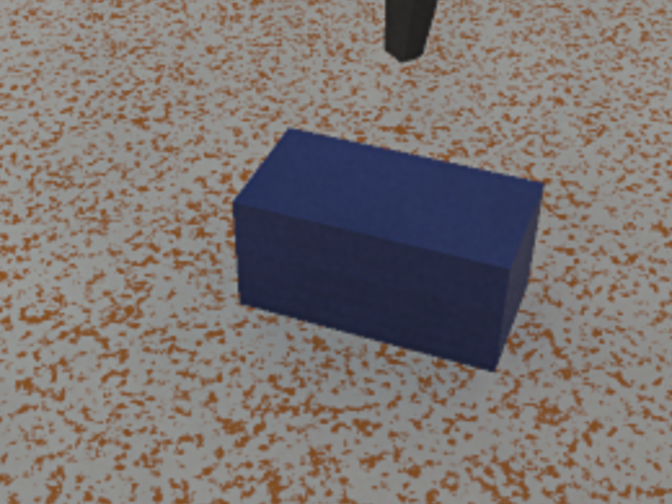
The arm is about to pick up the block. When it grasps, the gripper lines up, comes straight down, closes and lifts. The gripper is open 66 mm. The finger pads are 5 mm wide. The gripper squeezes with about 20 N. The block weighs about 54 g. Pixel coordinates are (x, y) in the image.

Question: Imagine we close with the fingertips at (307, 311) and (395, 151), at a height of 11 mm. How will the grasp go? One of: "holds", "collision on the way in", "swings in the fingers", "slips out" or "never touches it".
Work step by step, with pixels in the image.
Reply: Way in: clear.
The fingers overlap it by 19 mm from their tips.
Width at the pads: 32 mm
Once gripped, the pads press on it about 5° from head-on.
Weight: about 54 g
Center of mass: (387, 245), 11 mm horizontally from the middle of where it's gripped
The pads can hold that.
Answer: holds
